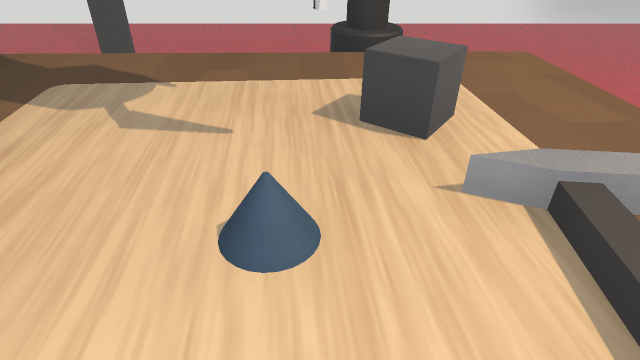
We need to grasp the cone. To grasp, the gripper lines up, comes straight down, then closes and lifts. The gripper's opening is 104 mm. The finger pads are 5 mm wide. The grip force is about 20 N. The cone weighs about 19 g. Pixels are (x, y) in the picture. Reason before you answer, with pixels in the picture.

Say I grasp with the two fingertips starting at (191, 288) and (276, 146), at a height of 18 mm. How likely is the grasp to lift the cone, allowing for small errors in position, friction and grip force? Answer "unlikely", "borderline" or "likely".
Way in: clear.
The fingers overlap it by 4 mm from their tips.
They meet a corner or a slope.
That's too steep for friction to hold.
Answer: unlikely
